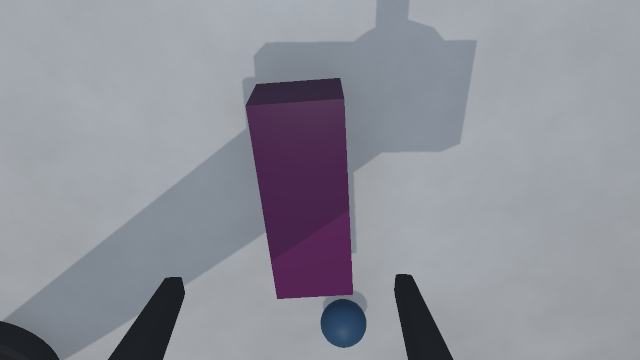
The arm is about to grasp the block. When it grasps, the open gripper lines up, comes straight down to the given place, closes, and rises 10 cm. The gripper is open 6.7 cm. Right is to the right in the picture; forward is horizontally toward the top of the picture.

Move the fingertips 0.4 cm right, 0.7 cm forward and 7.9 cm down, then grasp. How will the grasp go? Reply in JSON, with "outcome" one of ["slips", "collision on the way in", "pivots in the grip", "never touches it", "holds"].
{"outcome": "never touches it"}
